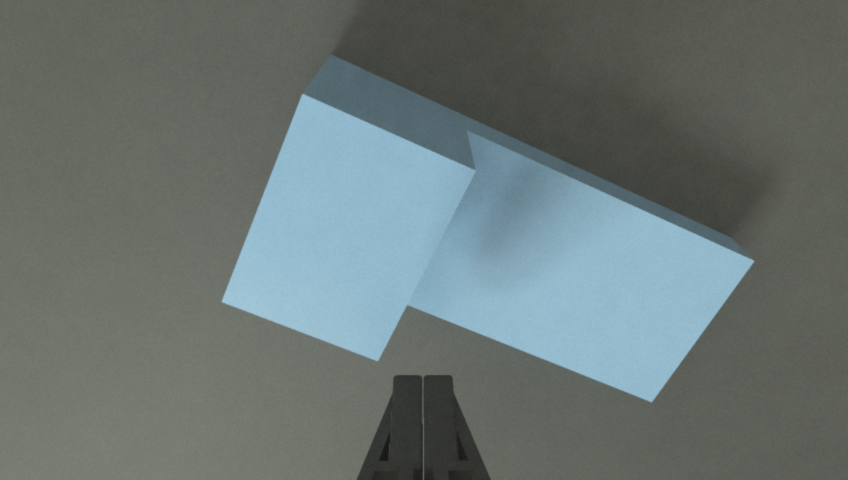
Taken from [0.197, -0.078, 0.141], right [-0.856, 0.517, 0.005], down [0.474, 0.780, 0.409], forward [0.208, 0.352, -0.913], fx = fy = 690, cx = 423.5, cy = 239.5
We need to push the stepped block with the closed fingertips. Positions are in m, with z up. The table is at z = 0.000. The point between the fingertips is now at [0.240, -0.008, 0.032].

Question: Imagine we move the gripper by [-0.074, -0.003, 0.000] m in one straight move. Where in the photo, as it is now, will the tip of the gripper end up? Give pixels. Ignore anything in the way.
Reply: [787, 201]

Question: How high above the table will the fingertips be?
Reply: 0.032 m

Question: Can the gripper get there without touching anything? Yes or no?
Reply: Yes
